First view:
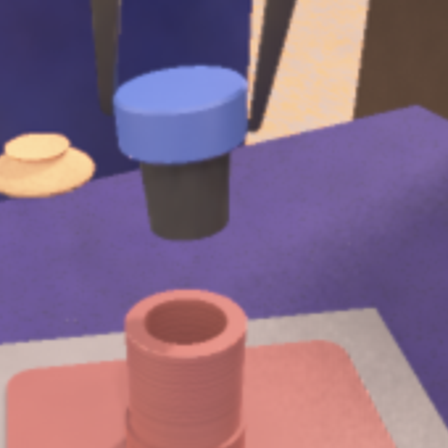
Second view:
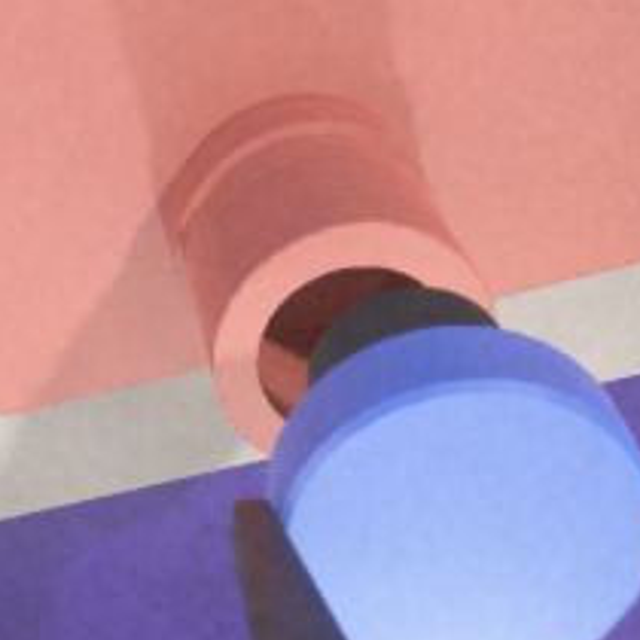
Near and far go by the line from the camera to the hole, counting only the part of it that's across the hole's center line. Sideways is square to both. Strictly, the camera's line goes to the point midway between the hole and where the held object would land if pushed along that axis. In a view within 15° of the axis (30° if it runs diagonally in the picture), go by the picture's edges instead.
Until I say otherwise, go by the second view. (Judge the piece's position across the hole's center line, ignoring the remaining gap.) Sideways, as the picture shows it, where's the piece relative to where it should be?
Too far right
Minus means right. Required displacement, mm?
5.2 mm
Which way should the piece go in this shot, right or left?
It should go left.
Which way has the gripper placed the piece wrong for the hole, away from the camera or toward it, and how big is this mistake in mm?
Toward the camera, 9.8 mm.
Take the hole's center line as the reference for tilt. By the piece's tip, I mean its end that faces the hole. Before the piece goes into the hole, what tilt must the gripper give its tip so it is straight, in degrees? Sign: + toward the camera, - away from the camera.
+2.8°
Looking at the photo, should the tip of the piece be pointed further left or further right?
It should be pointed further left.
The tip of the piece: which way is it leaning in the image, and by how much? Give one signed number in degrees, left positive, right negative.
-3.4°
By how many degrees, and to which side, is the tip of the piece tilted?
3.4° to the right
